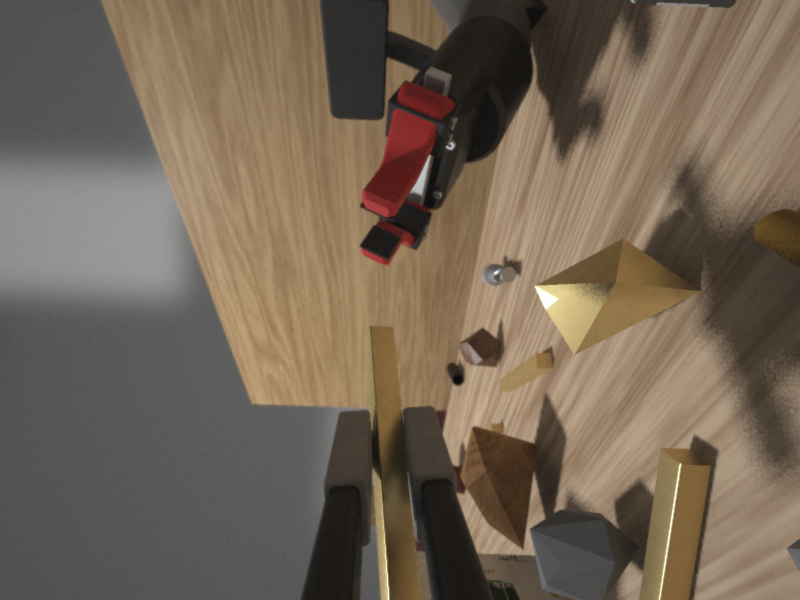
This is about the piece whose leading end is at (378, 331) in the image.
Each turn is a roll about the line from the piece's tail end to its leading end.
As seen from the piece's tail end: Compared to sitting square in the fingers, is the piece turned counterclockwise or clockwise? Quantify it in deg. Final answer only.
17.1° clockwise
